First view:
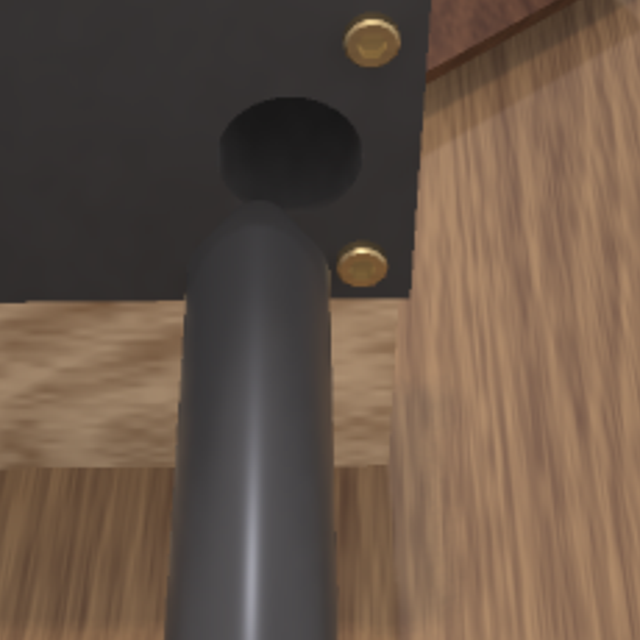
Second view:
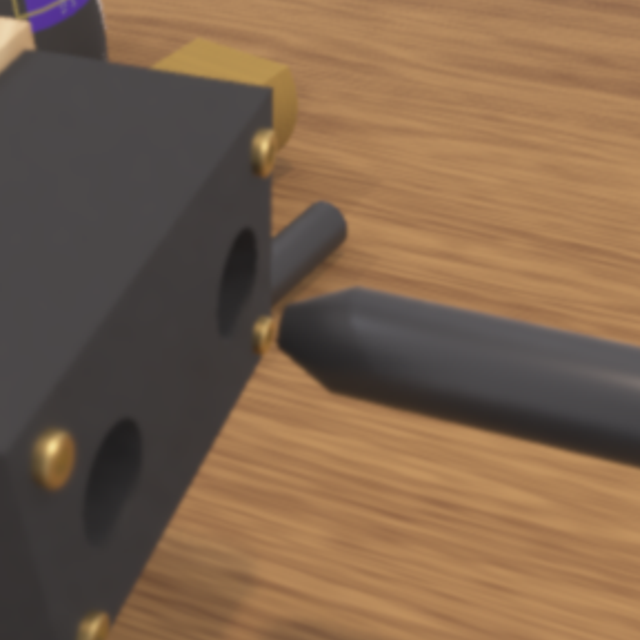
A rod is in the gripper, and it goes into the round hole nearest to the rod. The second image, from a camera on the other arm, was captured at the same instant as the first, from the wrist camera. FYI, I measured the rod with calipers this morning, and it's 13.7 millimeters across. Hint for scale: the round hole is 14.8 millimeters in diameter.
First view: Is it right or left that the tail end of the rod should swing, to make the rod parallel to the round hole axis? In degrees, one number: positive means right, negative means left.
+1
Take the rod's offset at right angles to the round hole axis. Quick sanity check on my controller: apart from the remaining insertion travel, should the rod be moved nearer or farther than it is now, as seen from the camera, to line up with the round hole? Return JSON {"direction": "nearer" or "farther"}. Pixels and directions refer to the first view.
{"direction": "nearer"}
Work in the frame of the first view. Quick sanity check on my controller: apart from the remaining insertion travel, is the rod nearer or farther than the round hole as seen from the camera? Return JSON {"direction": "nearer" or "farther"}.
{"direction": "farther"}
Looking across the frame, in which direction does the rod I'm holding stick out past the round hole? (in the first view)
To the left.
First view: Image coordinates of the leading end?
[259, 223]
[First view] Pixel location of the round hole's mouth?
[289, 157]
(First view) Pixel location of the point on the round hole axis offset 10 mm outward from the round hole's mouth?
[291, 219]
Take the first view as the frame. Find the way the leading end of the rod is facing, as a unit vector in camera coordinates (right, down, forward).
[0.03, -0.71, 0.70]
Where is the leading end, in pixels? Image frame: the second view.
[283, 326]
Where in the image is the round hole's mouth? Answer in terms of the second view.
[237, 285]
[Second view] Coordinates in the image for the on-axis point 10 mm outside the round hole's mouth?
[310, 300]
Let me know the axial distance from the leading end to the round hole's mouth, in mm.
7.5
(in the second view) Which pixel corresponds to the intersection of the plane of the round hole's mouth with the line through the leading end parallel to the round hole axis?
[229, 315]
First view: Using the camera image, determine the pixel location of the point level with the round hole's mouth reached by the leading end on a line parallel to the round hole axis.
[258, 177]
